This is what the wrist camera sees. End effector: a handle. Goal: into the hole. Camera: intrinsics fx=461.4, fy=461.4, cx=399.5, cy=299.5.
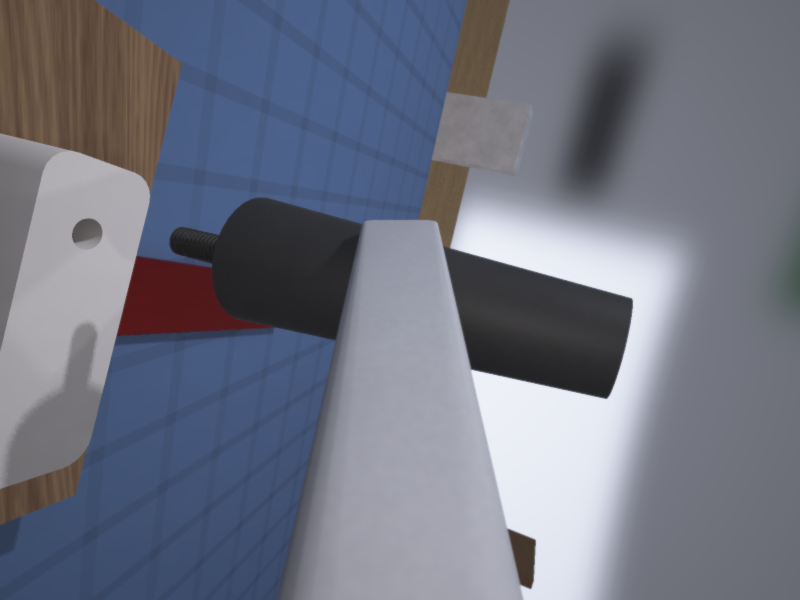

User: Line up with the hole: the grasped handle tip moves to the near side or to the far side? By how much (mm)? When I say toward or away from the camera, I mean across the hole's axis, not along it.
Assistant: 1.5 mm to the near side
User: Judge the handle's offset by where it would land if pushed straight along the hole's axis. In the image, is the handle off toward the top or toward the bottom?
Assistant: Top
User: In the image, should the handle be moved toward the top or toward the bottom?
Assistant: Bottom
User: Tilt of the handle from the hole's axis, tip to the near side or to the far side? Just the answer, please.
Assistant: Far side
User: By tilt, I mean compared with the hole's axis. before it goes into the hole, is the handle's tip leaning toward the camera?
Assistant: no
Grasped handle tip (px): (180, 240)
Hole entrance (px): (87, 234)
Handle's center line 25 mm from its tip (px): (281, 265)
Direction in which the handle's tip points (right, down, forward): [-0.91, -0.23, 0.34]
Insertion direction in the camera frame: [-0.93, -0.27, 0.27]
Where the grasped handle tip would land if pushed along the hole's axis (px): (99, 217)
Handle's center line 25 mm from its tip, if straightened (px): (285, 271)
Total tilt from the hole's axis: 5 degrees
